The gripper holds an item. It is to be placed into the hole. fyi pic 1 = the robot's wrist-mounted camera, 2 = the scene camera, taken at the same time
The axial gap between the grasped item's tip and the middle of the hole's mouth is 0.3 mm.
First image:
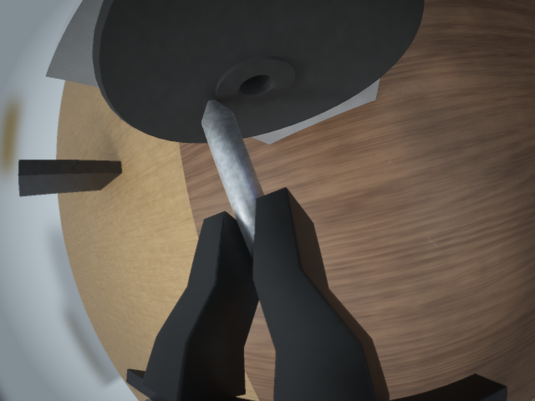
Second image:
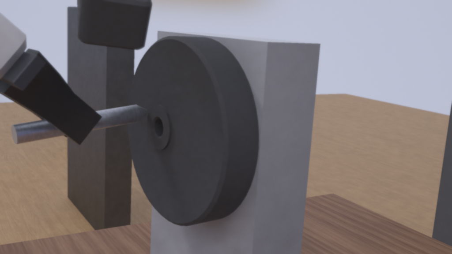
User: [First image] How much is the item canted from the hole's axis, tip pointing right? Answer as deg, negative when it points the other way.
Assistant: -2
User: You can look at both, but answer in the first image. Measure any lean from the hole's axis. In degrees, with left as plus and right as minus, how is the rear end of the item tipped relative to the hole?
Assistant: -2°
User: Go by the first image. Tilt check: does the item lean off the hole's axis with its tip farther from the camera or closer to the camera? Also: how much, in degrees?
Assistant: closer, 6°
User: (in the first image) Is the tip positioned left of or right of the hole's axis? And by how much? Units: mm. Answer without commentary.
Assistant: left, 15.1 mm
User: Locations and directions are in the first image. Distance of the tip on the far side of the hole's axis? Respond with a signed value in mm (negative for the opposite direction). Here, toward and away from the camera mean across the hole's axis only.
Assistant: -1.3
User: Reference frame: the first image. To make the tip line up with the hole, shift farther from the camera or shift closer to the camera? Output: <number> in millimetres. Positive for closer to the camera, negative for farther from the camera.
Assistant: -1.3
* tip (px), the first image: (211, 101)
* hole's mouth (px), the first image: (256, 87)
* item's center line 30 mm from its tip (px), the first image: (243, 190)
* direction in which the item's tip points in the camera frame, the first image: [-0.36, -0.93, -0.04]
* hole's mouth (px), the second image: (157, 127)
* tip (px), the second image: (146, 111)
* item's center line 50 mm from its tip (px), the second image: (63, 125)
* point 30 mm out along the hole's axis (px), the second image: (109, 131)
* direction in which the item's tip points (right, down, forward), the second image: [0.81, -0.17, 0.56]
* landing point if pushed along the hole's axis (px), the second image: (146, 111)
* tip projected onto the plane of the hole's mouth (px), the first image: (211, 101)
